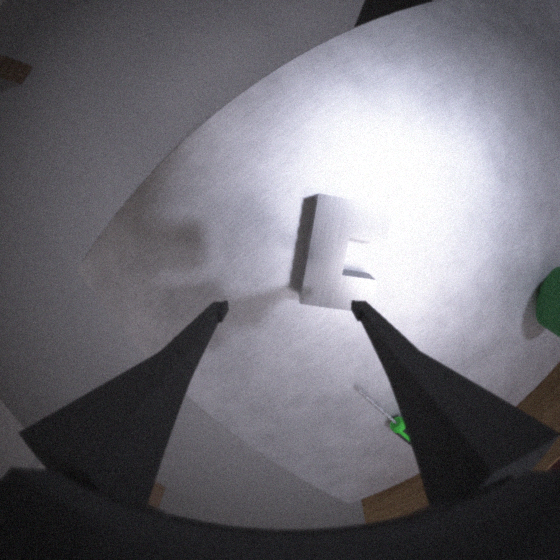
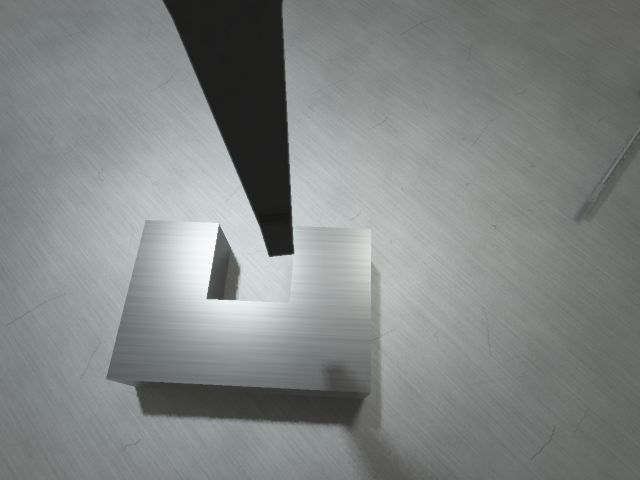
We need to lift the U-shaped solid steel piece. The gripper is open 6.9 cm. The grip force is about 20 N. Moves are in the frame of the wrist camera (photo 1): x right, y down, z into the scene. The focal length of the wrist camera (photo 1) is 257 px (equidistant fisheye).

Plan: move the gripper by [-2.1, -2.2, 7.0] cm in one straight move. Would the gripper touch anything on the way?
Yes.

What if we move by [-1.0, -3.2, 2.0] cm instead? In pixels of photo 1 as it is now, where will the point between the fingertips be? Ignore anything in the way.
[272, 251]

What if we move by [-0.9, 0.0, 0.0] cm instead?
[273, 305]
